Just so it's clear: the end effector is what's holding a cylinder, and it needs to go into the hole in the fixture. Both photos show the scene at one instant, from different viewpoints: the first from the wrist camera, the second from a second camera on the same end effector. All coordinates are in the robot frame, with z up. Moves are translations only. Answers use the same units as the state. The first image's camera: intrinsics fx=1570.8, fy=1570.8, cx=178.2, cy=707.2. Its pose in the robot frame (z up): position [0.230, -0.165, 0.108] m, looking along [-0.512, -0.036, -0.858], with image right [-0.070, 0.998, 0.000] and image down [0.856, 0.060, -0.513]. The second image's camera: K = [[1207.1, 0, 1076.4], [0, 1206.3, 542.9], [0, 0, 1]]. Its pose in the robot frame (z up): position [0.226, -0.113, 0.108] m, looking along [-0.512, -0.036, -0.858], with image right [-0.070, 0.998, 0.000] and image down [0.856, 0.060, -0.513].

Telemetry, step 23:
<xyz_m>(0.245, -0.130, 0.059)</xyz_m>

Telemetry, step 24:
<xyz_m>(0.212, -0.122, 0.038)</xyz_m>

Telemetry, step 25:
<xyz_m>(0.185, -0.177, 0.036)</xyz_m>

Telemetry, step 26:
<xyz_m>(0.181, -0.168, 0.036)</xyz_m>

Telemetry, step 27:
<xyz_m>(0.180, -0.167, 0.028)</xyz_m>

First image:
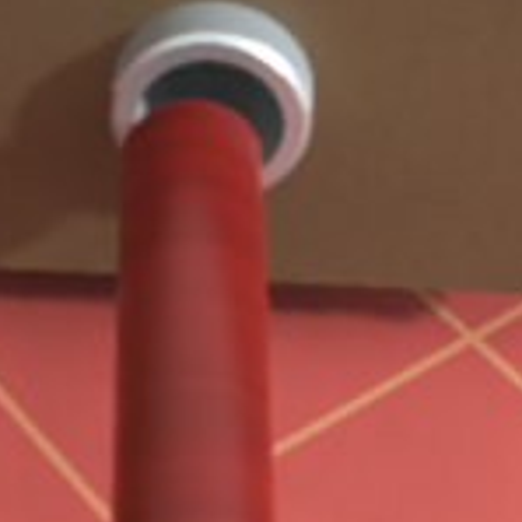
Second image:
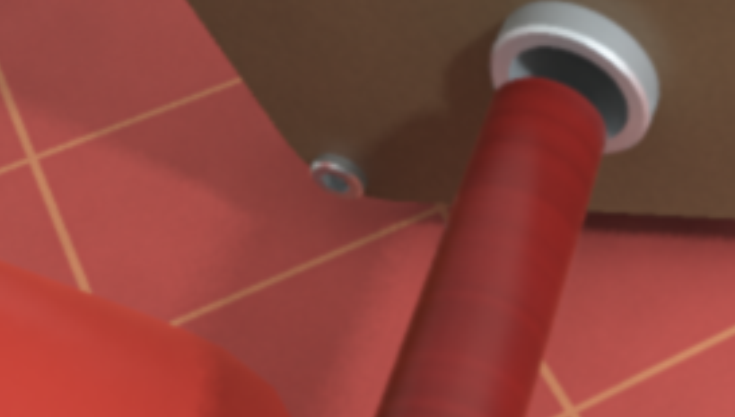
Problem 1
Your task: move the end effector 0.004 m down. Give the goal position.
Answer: (0.180, -0.167, 0.024)
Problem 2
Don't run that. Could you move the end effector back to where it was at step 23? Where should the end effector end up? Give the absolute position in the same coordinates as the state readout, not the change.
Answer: (0.245, -0.130, 0.059)
